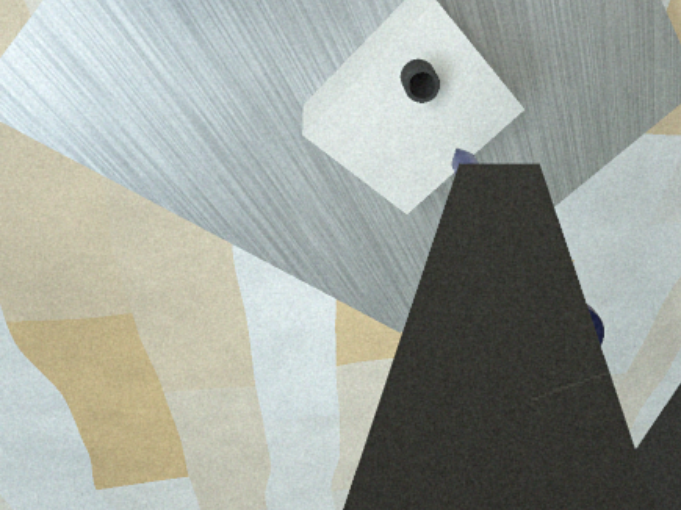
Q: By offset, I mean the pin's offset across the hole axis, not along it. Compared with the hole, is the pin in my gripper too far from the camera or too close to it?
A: It's too close to the camera.
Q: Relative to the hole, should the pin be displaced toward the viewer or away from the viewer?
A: Away from the viewer
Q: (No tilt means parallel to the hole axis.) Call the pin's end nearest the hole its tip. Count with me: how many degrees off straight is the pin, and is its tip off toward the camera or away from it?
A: 7 degrees, away from the camera.
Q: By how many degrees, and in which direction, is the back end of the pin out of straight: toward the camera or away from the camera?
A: 7°, toward the camera
